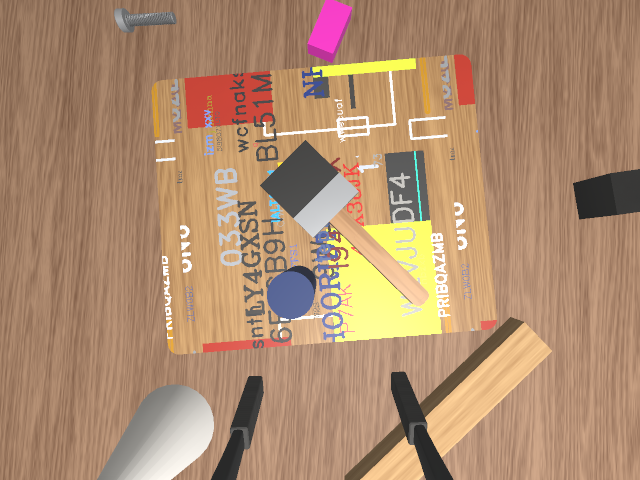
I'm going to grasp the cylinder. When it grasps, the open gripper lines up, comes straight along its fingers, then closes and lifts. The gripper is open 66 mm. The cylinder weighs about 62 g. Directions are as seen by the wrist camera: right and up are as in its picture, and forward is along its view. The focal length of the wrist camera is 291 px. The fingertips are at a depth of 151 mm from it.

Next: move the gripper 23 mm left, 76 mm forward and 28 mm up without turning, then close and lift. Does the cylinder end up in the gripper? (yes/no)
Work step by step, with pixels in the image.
Open fingertips: [252, 300] and [336, 297]
Their height above the table: 59 mm
Way in: clear.
The fingers overlap it by 18 mm from their tips.
Width at the pads: 33 mm
Once gripped, the pads press on it about 5° from head-on.
Weight: about 62 g
Center of mass: [295, 288]
The pads can hold that.
Answer: yes

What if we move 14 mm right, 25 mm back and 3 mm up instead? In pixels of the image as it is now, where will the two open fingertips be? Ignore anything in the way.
[285, 405] and [437, 401]

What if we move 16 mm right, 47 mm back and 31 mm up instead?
[282, 363] and [467, 357]

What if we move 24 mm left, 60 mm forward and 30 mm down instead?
[246, 384] and [337, 381]

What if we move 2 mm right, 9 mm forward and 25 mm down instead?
[270, 422] and [390, 419]

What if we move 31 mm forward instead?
[272, 360] and [378, 357]

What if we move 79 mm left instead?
[110, 384] and [237, 380]

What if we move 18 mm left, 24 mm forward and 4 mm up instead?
[241, 358] and [351, 355]

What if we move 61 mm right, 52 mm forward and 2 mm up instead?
[365, 344] and [460, 342]
